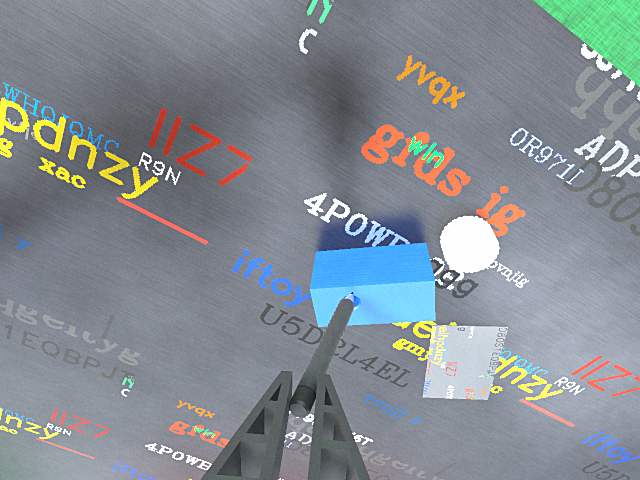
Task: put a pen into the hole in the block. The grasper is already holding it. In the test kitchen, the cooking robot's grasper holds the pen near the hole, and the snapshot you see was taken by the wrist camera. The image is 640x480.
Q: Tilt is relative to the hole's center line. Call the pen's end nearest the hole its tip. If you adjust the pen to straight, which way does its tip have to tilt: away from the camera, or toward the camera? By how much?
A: Toward the camera, 10 degrees
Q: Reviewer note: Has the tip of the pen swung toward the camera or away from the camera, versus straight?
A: The tip has swung 10° away from the camera.
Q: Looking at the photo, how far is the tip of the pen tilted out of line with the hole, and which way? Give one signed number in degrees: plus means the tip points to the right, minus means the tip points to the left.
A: 12°
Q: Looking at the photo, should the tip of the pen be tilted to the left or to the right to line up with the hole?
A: To the left.
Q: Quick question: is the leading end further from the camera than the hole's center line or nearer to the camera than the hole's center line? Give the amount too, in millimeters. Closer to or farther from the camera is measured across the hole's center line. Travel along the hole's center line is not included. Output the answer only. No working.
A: Nearer, 8.0 mm
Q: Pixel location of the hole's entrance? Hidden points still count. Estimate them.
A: [351, 302]
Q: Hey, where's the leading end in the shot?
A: [352, 292]
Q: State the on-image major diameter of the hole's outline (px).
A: 17 px
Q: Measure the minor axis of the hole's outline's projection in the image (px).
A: 12 px
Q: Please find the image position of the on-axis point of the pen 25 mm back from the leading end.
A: [341, 316]
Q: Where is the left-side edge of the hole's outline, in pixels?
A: [342, 302]
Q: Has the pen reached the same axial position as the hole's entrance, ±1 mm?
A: Yes
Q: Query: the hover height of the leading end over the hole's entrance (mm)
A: 0.3 mm
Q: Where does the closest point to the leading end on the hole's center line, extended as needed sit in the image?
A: [351, 302]
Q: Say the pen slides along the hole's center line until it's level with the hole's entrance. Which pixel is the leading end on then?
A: [352, 292]
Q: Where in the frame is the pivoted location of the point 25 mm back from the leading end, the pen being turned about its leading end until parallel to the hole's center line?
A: [351, 323]
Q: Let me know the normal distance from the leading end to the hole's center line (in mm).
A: 8.0 mm
